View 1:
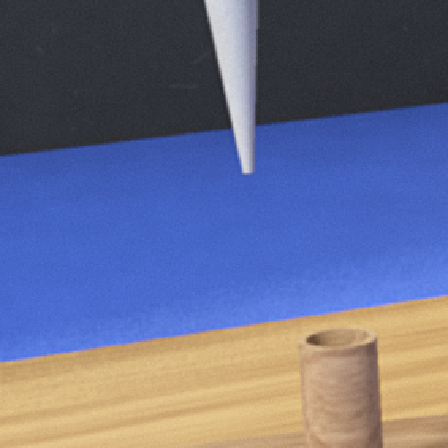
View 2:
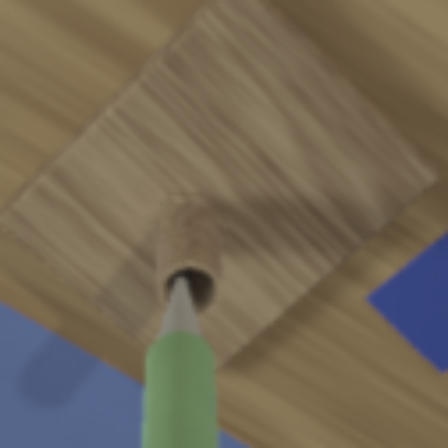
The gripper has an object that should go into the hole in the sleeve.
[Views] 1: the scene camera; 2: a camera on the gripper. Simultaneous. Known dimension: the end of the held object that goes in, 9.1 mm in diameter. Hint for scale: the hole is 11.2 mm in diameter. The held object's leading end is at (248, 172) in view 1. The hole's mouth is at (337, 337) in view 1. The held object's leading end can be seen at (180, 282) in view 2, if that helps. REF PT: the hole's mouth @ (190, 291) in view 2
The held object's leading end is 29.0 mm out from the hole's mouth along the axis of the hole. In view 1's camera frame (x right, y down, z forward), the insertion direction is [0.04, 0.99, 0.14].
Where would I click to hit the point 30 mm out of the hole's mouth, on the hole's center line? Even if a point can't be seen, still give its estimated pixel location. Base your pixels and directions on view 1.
(327, 169)

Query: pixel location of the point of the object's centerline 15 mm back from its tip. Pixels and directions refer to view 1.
(240, 88)

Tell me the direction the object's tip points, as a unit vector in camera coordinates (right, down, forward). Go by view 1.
[0.07, 0.99, 0.12]

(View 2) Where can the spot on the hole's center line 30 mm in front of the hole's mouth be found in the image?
(190, 361)

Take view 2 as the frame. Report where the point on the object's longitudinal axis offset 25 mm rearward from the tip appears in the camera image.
(180, 341)

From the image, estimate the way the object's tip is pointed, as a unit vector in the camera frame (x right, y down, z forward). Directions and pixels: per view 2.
[0.02, -0.43, 0.90]

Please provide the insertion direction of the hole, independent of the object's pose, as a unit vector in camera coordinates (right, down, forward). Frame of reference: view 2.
[0.02, -0.46, 0.89]

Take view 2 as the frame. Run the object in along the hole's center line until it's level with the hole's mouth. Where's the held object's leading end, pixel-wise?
(180, 219)

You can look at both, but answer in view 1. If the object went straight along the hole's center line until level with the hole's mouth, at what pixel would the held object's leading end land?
(259, 330)

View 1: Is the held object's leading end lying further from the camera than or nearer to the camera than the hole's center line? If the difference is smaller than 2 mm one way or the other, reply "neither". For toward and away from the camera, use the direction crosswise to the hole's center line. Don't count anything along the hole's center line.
further

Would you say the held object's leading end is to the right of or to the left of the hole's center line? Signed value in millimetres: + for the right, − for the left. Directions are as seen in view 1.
-13.7

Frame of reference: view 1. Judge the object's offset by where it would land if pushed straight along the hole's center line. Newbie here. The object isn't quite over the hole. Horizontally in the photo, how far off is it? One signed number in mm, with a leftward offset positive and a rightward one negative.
+13.7 mm

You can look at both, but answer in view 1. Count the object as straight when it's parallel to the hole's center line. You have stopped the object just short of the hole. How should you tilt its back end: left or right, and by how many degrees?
Right, 2°

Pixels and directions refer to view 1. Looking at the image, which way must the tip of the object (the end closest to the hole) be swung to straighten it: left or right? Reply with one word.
left
